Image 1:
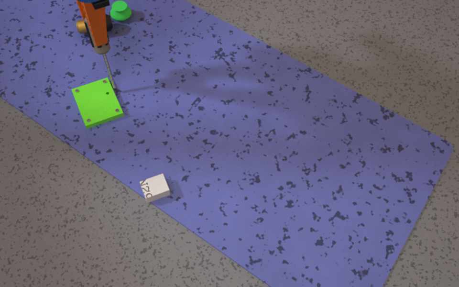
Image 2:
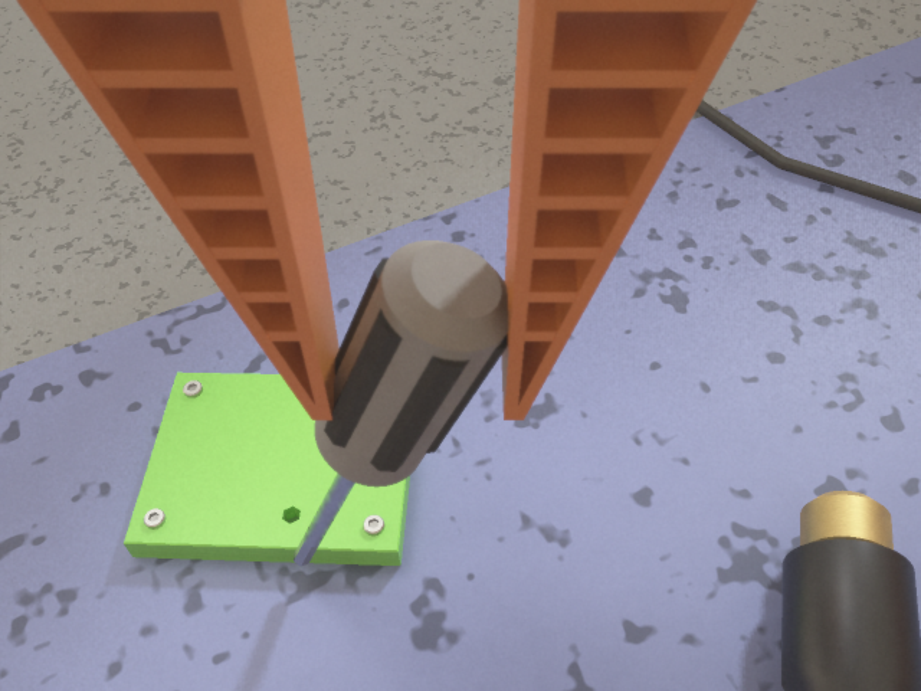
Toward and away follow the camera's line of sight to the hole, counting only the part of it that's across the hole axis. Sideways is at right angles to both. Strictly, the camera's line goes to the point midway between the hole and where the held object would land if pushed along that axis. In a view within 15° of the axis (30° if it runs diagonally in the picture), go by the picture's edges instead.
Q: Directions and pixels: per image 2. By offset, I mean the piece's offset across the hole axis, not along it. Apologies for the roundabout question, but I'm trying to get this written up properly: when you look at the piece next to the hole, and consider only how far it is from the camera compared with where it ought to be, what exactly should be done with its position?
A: Move it farther from the camera

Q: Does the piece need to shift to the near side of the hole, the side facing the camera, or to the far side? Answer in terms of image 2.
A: far

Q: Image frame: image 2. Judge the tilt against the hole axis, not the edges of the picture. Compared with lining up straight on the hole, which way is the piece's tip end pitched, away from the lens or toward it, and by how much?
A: Away from the lens, 12°

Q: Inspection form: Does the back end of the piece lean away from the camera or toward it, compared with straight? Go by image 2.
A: The back end leans 12° toward the camera.

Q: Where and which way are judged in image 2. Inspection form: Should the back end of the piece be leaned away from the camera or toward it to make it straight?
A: The back end should be leaned 12° away from the camera.

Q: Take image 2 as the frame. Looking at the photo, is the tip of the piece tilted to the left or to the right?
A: To the left.

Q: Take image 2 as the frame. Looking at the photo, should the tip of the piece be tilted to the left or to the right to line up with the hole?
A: To the right.

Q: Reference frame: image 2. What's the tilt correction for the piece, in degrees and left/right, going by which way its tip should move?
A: 20° right
